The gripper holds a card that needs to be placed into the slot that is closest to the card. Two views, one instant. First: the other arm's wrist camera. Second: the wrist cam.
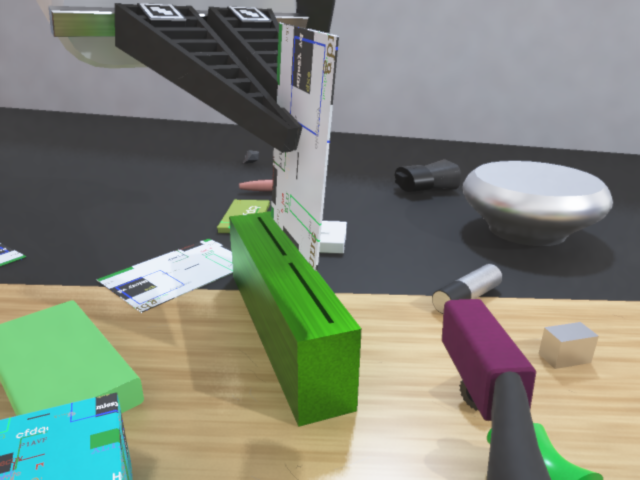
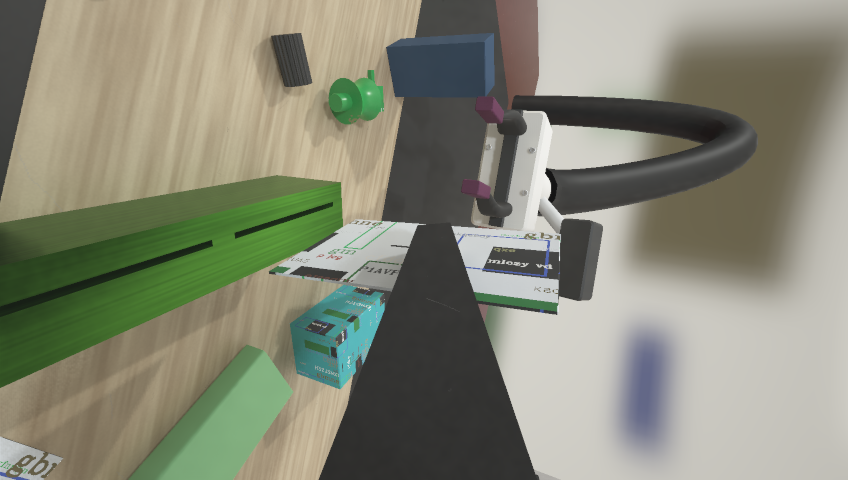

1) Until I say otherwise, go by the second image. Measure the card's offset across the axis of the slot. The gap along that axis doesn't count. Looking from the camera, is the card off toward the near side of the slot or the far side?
Near side

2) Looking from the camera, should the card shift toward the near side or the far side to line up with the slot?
Far side

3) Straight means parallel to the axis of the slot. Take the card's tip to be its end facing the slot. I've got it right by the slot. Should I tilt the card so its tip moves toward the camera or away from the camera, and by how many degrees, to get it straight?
Tip away from the camera, 2°

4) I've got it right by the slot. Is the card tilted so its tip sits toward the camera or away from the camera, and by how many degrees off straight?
Tip toward the camera, 2°

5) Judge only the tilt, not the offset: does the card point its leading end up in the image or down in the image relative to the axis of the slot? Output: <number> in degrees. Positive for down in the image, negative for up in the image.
4

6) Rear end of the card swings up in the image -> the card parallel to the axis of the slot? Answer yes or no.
No

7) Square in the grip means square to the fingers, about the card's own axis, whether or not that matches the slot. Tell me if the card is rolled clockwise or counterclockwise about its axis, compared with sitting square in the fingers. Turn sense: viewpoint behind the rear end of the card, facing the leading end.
Clockwise

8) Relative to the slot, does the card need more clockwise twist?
Yes.

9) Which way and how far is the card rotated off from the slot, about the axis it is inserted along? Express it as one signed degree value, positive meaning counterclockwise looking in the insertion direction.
+4°
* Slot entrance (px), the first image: (308, 289)
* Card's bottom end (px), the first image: (291, 240)
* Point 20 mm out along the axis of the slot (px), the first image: (308, 248)
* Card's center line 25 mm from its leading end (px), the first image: (295, 187)
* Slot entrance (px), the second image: (291, 217)
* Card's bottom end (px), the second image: (319, 241)
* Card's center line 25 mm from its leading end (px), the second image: (378, 247)
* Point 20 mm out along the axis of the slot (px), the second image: (330, 223)
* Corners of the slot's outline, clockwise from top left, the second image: (234, 232), (332, 201), (332, 206), (235, 238)
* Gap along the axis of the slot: 20.8 mm
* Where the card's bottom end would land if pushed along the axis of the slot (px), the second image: (277, 233)
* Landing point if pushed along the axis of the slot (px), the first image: (292, 282)
